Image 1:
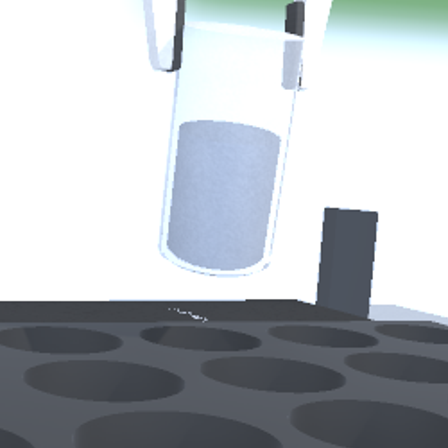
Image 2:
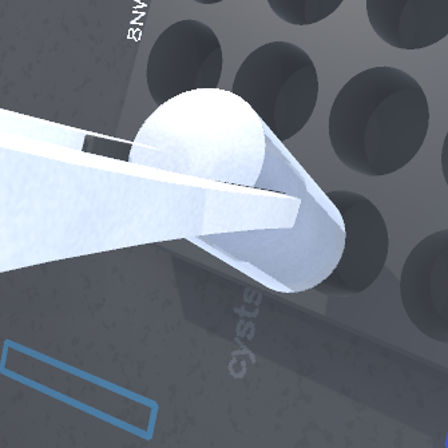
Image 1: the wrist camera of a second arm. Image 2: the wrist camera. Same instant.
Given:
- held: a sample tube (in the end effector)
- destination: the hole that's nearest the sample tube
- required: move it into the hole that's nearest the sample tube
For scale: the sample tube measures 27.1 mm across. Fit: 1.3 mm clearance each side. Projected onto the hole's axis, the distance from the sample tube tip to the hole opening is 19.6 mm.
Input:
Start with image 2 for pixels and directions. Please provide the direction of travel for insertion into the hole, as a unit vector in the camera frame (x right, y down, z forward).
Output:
[0.42, 0.02, 0.91]
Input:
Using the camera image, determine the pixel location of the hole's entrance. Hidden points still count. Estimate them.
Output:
(339, 243)
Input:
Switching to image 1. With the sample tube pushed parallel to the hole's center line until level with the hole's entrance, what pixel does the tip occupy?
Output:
(208, 336)
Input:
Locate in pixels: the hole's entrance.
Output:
(200, 337)
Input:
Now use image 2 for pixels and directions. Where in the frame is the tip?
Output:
(295, 241)
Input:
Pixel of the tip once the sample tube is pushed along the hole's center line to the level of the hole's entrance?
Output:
(330, 244)
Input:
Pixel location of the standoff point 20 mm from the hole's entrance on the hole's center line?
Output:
(303, 240)
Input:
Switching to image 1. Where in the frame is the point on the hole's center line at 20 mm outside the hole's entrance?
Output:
(207, 254)
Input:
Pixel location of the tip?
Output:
(214, 255)
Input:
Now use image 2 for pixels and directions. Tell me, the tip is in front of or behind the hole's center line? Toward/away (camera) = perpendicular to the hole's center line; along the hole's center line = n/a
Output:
behind
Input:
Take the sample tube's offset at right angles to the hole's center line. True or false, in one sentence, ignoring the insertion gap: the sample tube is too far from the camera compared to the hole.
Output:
True, it is too far from the camera.
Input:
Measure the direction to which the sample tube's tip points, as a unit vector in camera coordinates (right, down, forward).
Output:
[0.24, 0.26, 0.93]
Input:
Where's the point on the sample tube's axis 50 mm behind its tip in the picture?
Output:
(203, 163)
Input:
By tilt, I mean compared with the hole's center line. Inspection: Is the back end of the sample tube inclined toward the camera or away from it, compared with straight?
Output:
The back end is inclined 9° toward the camera.
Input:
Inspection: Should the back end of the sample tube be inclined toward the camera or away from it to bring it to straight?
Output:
The back end should be inclined 9° away from the camera.
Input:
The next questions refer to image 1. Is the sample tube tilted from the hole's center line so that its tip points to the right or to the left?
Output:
left
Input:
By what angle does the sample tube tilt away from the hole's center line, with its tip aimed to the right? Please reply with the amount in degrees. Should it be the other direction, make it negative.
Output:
-3
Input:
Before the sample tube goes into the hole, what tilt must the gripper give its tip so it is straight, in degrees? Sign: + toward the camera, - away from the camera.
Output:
+17°
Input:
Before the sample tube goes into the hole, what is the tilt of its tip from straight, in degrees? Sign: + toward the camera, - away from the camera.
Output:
-17°
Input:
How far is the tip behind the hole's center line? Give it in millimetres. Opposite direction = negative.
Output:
1.9
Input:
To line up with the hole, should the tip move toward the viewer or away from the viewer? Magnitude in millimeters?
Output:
toward, 1.9 mm
